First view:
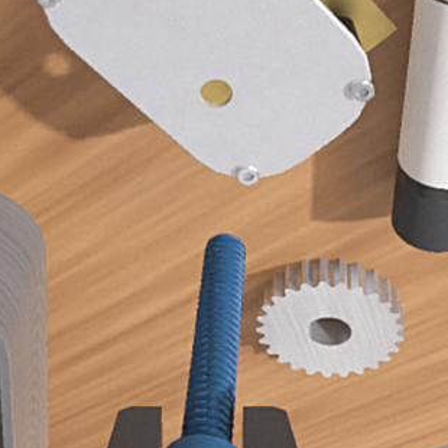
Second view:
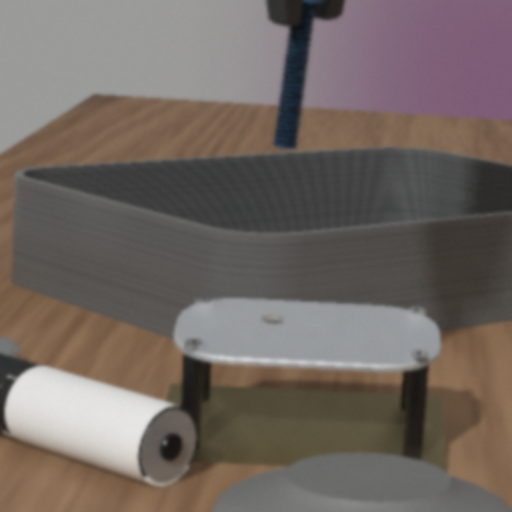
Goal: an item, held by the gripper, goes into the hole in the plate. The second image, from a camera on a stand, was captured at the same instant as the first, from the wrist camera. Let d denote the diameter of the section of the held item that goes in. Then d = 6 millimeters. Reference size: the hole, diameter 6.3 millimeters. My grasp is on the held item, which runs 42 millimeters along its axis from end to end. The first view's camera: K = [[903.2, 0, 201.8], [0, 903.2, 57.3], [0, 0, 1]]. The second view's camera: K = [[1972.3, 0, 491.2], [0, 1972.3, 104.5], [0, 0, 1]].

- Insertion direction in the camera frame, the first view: [0.00, -0.49, 0.87]
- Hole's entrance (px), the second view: (274, 318)
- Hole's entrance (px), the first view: (216, 93)
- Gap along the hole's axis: 44.6 mm
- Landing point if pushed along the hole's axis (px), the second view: (275, 320)
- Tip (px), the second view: (284, 146)
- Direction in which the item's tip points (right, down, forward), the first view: [0.09, -0.46, 0.88]
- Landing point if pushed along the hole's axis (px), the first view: (219, 88)
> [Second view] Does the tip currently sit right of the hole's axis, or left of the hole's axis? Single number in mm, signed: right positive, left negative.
0.4
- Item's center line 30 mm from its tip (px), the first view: (208, 418)
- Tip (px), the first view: (225, 248)
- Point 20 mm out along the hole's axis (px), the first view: (218, 155)
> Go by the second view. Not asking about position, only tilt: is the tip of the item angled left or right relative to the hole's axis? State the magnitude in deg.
Left, 5 degrees
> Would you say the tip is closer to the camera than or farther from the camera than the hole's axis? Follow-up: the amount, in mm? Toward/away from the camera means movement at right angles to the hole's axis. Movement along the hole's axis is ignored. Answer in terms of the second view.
Closer, 1.3 mm
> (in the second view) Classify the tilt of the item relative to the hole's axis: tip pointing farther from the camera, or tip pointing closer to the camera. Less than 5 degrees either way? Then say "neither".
neither
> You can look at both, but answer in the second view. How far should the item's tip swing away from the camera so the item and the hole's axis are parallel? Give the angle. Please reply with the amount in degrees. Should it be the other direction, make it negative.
3
